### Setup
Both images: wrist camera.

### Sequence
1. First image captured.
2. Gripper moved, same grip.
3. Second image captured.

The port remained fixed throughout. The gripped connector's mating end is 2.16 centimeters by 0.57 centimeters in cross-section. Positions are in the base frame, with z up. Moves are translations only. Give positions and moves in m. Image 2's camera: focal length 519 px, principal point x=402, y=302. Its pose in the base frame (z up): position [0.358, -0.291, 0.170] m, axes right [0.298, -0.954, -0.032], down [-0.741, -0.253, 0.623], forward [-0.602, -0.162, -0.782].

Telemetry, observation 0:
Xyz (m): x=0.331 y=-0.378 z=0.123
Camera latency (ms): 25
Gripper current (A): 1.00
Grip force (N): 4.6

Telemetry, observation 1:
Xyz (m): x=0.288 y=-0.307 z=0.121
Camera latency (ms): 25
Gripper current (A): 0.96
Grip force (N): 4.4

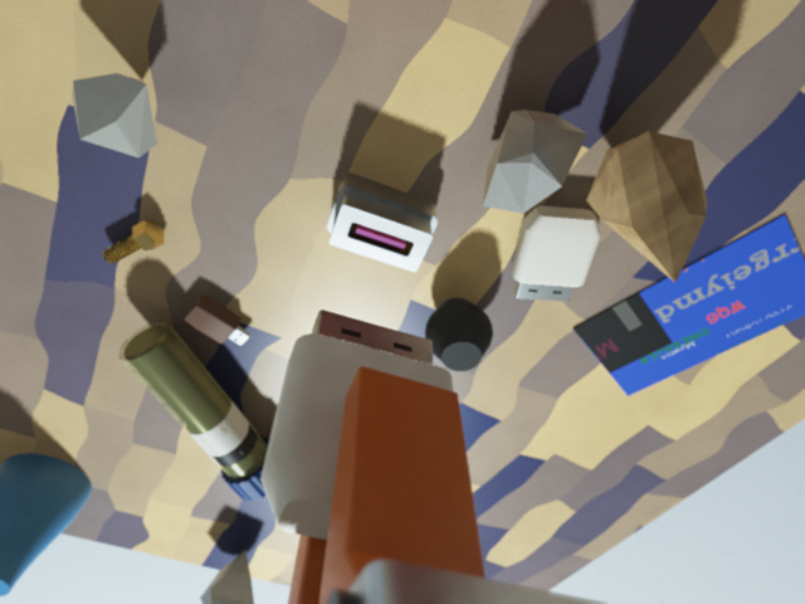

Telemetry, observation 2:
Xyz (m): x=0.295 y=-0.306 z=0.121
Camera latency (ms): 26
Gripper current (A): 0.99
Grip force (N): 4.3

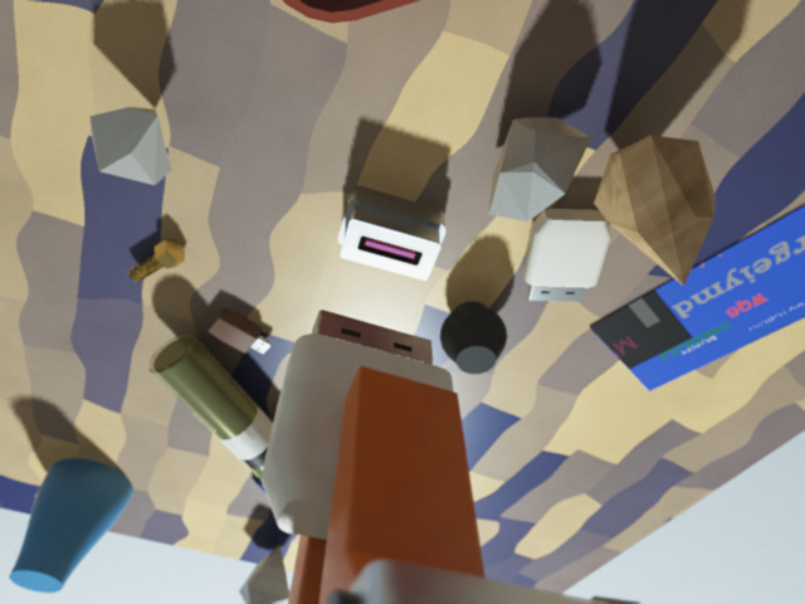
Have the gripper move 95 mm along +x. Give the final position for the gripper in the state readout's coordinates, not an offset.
x=0.390 y=-0.306 z=0.121
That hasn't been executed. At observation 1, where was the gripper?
x=0.288 y=-0.307 z=0.121
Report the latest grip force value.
4.3 N
